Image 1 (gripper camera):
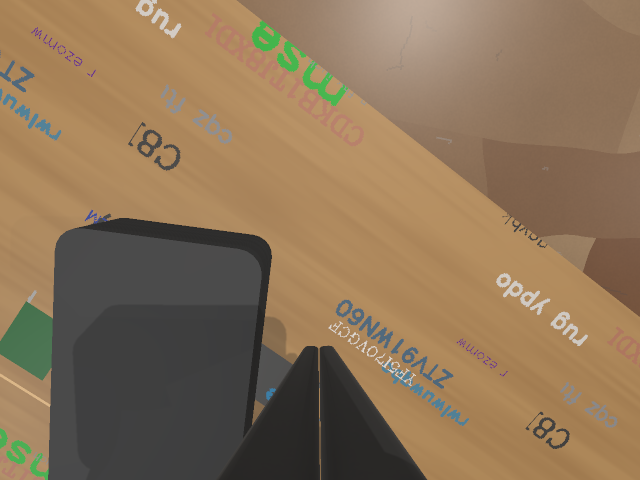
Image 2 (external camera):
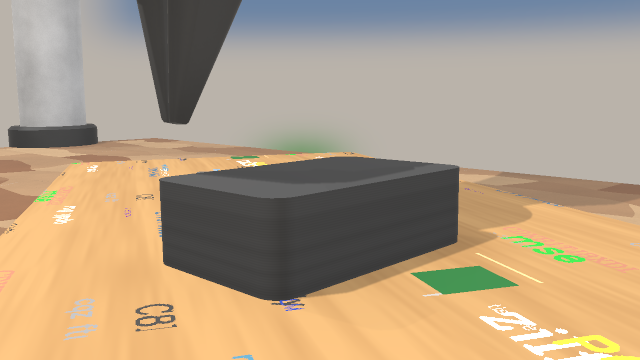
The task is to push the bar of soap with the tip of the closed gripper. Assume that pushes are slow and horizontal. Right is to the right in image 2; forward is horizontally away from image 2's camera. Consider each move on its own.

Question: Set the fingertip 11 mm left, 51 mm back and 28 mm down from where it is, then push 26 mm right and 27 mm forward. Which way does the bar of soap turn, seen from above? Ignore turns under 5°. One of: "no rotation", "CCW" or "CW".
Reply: CW

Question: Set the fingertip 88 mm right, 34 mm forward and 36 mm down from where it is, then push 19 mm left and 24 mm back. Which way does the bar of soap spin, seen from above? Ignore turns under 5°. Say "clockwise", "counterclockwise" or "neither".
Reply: neither

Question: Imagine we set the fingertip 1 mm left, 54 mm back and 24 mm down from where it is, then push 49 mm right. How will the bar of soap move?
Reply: It slides, and turns counterclockwise by about 25° (seen from above).

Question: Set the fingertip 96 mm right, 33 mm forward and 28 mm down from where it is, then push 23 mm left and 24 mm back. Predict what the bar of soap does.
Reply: It slides along with almost no turn.

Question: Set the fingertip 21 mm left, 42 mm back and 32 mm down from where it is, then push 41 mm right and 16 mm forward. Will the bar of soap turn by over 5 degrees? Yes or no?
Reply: No
